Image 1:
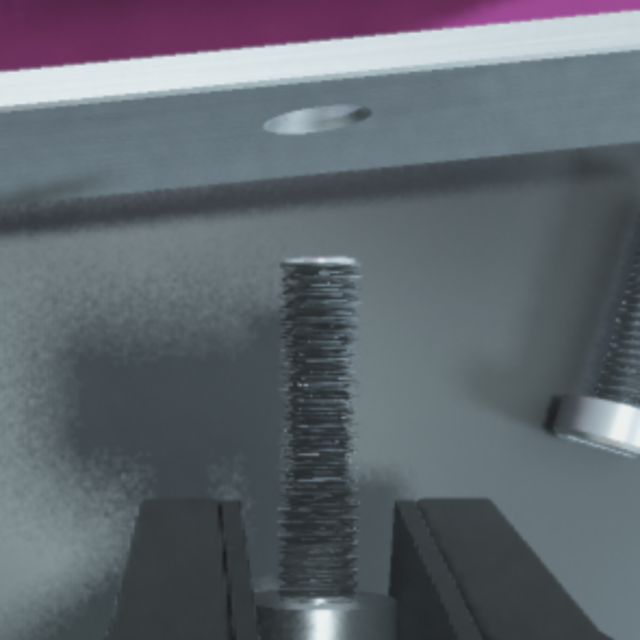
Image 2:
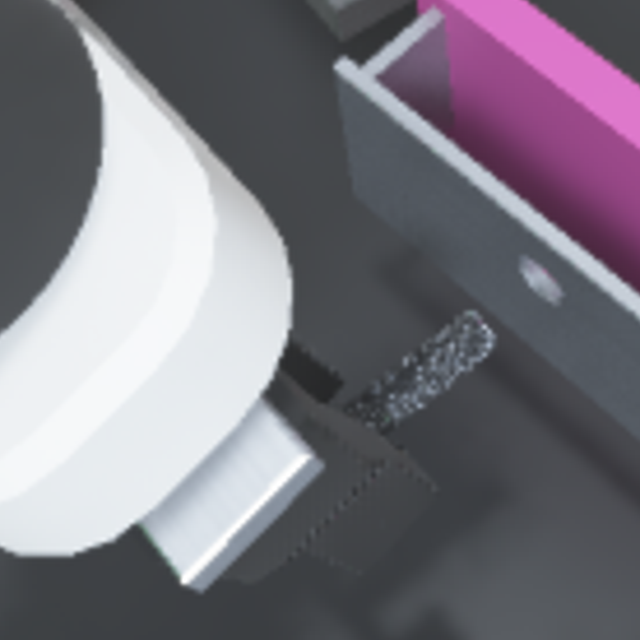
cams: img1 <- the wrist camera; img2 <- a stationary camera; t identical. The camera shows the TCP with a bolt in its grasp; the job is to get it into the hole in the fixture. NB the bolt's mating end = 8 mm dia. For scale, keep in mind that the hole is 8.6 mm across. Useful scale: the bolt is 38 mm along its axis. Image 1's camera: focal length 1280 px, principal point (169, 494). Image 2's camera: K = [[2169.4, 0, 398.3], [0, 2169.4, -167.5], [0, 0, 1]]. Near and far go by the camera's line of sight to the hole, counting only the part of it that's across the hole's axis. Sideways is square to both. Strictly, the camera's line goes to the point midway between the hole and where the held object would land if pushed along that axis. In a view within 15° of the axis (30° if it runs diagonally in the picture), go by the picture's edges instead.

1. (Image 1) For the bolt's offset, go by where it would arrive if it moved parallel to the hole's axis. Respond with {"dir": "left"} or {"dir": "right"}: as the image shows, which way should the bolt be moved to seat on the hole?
{"dir": "right"}
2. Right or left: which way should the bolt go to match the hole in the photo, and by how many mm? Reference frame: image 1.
Right, 1.0 mm
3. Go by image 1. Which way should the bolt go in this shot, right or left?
It should go right.
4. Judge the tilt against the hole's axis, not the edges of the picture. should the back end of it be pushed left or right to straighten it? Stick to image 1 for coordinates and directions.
right
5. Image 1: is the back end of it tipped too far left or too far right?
left
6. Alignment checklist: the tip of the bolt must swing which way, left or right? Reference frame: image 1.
left
